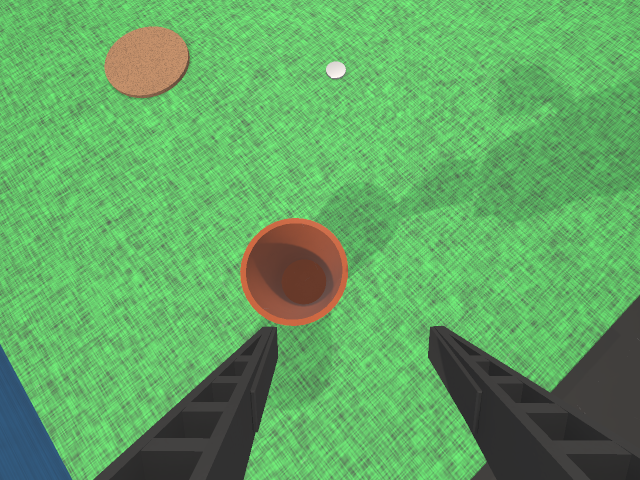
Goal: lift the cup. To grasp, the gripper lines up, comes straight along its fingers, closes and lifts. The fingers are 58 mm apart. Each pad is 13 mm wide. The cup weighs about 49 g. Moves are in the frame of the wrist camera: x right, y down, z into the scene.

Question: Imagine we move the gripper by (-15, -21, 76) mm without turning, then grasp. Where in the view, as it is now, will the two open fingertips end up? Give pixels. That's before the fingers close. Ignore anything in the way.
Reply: (272, 268) and (360, 267)

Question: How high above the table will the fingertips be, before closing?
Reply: 69 mm

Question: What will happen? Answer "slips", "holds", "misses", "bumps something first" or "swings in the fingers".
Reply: holds

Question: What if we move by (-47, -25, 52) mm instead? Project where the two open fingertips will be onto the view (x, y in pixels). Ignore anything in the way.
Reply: (209, 265) and (310, 264)

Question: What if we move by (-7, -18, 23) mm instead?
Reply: (269, 286) and (393, 285)

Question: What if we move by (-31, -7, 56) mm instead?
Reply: (238, 295) and (338, 295)
